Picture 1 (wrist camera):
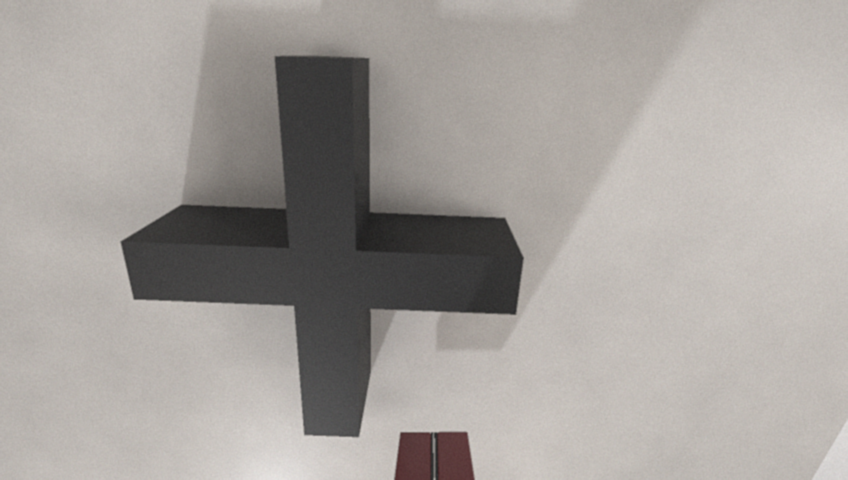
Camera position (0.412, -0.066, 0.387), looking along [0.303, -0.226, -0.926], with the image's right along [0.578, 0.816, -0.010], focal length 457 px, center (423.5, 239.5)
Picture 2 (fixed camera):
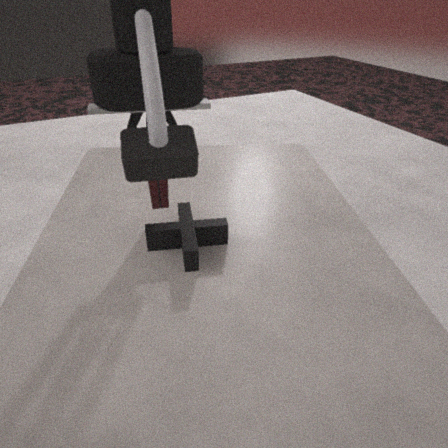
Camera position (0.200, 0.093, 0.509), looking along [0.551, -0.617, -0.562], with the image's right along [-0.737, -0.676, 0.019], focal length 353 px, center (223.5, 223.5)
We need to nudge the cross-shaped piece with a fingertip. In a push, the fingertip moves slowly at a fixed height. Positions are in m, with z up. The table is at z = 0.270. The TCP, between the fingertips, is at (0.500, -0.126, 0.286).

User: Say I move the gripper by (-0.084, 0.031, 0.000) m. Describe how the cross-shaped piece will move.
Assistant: It slides, and turns counterclockwise by about 25° (seen from above).
